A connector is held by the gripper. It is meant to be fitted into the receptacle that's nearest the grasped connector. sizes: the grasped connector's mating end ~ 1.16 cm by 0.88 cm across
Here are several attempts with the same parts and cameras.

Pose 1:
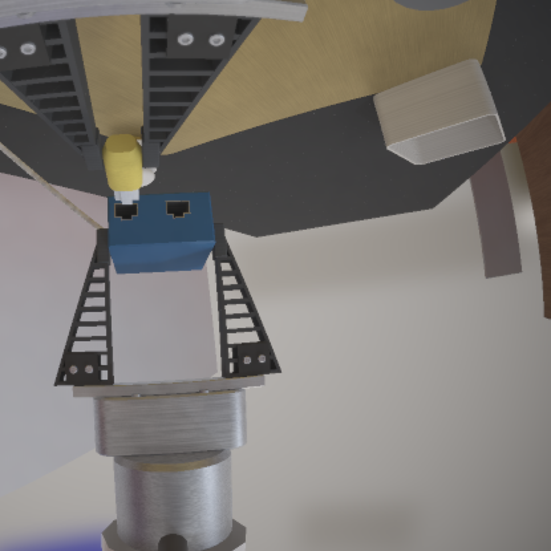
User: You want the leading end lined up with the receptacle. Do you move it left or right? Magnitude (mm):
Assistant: 2 mm left

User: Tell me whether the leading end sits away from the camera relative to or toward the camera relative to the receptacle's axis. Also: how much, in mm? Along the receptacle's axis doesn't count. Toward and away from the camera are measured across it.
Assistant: 2 mm away
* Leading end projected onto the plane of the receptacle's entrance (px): (128, 206)
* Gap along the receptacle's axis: 15 mm

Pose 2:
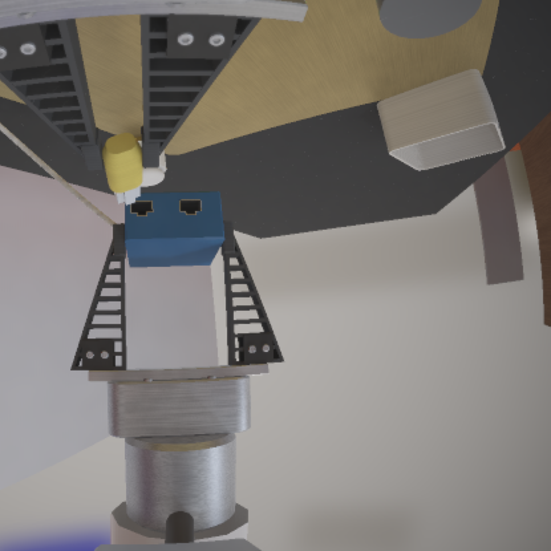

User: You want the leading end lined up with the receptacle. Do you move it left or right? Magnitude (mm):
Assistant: 7 mm right

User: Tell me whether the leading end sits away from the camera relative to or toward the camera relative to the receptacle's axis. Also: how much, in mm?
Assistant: 5 mm toward
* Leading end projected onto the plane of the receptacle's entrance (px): (129, 215)
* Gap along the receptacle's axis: 27 mm

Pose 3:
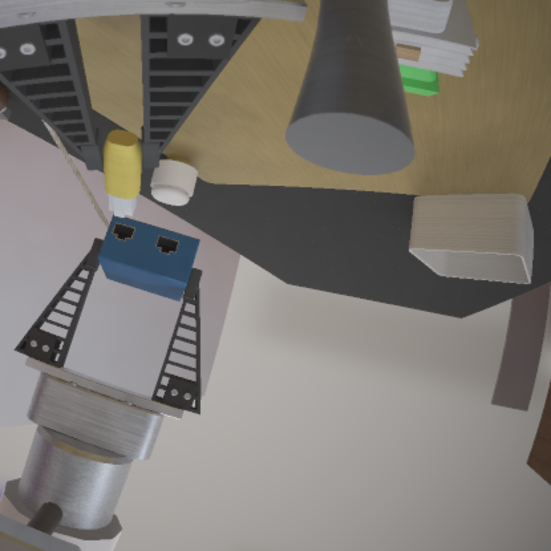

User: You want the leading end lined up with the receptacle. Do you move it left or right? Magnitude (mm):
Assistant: 1 mm left

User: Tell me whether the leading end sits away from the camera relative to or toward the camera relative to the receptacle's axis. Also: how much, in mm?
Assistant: 6 mm toward
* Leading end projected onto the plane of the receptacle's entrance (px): (127, 239)
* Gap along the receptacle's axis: 47 mm

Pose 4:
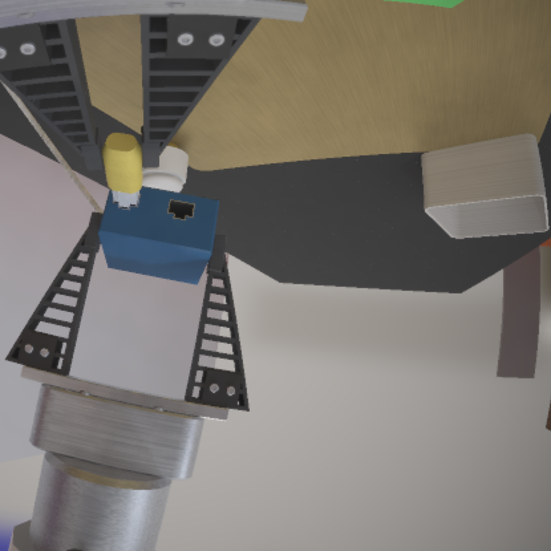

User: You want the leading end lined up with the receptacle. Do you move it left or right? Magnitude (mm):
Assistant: 0 mm

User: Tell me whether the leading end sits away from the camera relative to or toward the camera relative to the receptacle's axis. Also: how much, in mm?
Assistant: 0 mm
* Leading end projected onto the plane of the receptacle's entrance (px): (126, 198)
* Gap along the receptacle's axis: 1 mm

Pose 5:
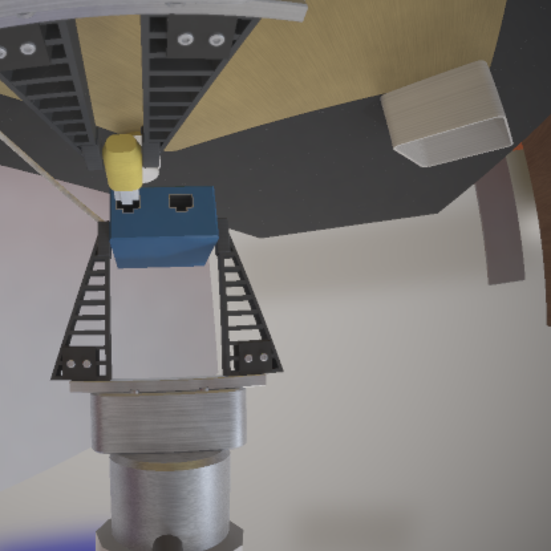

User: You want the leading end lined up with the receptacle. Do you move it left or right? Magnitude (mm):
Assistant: 0 mm

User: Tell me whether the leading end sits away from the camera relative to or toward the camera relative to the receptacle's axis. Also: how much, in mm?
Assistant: 0 mm
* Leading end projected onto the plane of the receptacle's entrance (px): (128, 202)
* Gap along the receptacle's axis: 10 mm

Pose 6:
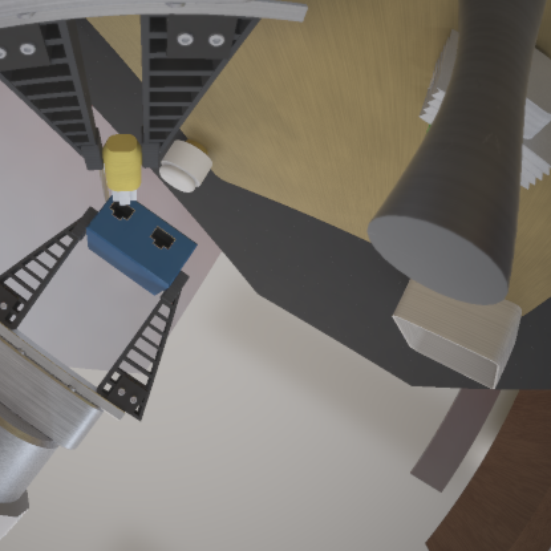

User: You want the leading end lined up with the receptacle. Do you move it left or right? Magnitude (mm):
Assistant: 0 mm

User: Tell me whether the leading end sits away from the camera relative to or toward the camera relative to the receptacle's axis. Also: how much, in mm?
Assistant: 0 mm
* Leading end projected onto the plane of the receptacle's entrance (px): (121, 208)
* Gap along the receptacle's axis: 23 mm
